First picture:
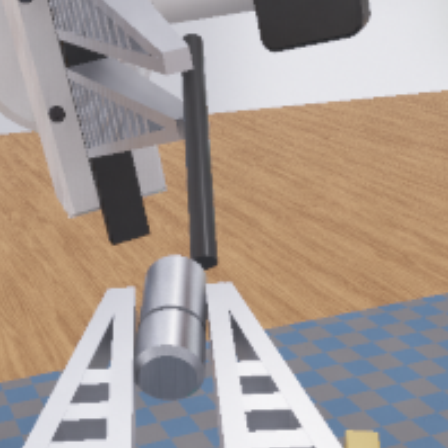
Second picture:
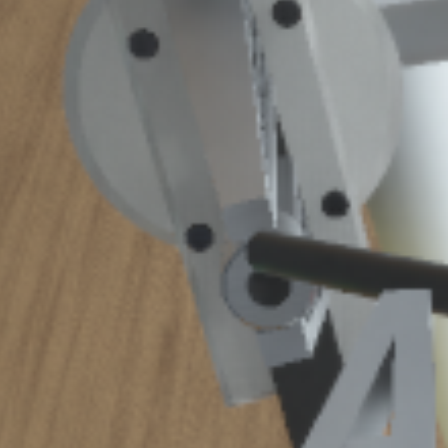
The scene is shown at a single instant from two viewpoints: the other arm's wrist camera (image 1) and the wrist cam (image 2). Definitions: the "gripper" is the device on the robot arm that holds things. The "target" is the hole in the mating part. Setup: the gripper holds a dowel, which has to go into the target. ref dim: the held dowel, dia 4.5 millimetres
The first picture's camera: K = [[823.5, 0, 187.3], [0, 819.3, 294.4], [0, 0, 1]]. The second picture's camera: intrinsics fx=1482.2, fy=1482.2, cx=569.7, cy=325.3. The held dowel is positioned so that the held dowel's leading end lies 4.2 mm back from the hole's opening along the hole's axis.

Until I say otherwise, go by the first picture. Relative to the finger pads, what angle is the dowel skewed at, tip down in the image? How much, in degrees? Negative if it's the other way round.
35

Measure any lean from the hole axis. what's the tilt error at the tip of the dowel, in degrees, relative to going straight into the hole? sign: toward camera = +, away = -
-27°

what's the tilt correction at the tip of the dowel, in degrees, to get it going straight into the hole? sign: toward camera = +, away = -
+27°

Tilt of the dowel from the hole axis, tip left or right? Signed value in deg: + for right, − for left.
5

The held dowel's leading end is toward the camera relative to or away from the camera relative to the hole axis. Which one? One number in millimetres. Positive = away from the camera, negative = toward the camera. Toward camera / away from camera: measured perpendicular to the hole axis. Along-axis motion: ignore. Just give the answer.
-1

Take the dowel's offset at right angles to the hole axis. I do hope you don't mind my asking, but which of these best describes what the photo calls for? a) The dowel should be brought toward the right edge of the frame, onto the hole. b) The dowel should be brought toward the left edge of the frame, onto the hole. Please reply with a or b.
b

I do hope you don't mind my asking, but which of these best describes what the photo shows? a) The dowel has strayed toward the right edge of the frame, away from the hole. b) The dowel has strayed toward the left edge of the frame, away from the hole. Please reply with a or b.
a

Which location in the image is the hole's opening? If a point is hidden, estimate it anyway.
[176, 280]

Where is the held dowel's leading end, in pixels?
[204, 263]

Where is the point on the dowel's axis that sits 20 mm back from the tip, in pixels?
[198, 165]

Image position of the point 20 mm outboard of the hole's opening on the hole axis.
[181, 219]

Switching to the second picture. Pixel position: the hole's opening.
[269, 285]

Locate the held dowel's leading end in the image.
[265, 251]

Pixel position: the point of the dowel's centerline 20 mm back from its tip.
[368, 273]

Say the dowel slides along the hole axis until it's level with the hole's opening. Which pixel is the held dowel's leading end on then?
[264, 244]

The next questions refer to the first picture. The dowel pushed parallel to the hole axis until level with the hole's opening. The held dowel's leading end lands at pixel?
[204, 277]

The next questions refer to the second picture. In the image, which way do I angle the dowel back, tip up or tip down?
Tip up

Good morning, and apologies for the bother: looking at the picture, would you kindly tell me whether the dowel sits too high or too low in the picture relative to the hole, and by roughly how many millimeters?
Too high, by 4 mm
